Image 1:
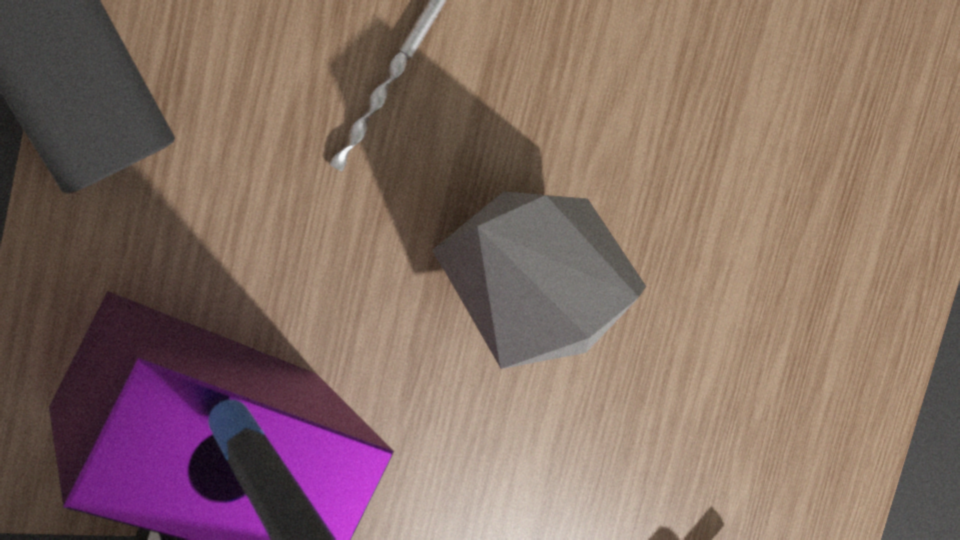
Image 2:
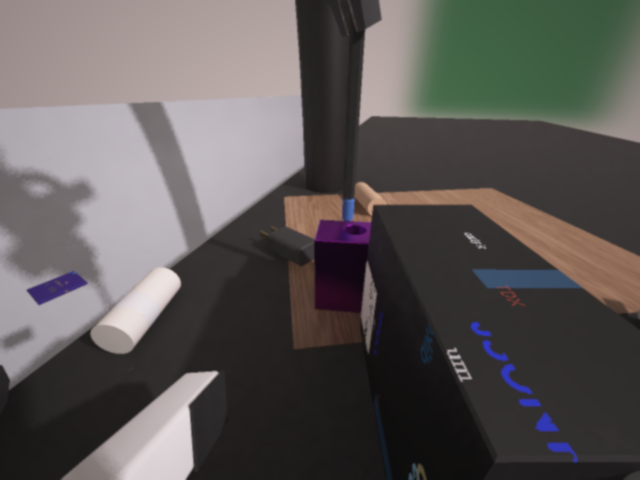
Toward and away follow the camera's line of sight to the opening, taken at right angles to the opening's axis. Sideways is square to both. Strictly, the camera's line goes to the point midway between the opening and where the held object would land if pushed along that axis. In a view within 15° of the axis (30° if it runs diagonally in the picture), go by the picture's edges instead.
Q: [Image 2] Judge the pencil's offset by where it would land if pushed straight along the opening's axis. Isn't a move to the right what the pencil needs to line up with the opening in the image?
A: Yes

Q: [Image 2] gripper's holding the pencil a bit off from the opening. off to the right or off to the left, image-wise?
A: to the left

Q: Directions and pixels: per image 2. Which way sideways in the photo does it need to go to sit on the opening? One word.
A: right

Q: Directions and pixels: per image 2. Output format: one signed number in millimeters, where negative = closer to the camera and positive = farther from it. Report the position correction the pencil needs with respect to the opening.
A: -9.2
